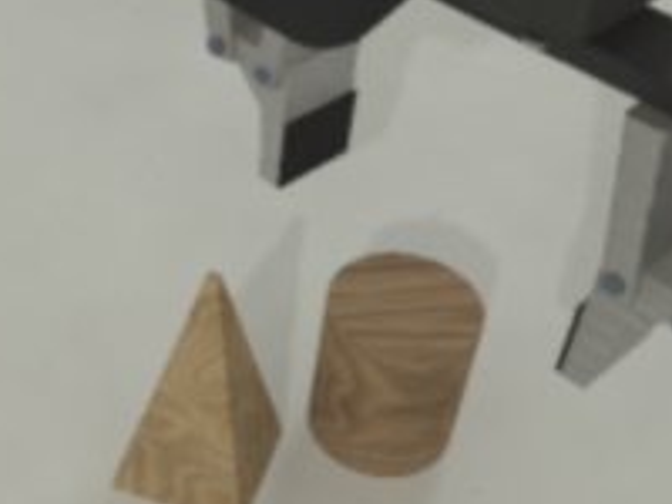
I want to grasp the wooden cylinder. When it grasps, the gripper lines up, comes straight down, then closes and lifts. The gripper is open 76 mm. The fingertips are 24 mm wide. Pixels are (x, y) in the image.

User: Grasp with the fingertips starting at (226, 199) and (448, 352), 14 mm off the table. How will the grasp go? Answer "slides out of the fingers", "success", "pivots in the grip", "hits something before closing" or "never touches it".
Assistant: hits something before closing
